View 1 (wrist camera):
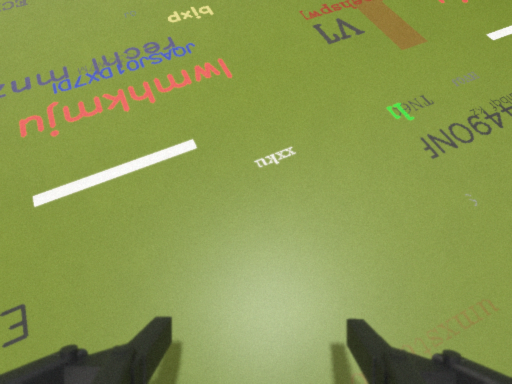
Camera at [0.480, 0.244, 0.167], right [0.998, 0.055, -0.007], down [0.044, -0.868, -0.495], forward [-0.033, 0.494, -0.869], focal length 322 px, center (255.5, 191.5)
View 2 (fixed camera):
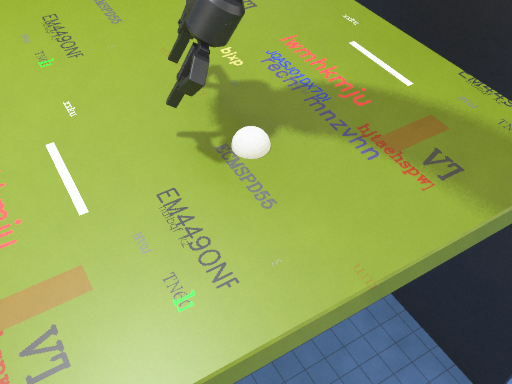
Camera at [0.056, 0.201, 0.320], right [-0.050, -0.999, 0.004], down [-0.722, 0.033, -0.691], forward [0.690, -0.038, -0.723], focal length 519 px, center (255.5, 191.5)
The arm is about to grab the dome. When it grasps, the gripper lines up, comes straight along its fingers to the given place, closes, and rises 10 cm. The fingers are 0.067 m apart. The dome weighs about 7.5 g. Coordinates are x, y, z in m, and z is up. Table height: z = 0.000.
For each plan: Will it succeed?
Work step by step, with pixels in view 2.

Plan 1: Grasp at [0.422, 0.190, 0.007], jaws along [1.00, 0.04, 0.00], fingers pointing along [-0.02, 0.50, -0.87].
Open fingertips: [243, 117] and [249, 164]
Their height above the table: 0.007 m
Way in: clear.
The fingers overlap it by 0.014 m from their tips.
Width at the pads: 0.034 m
Once gripped, the pads press on it about 15° from head-on.
Weight: about 7.5 g
Center of mass: [250, 140]
The pads can hold that.
Answer: Yes.
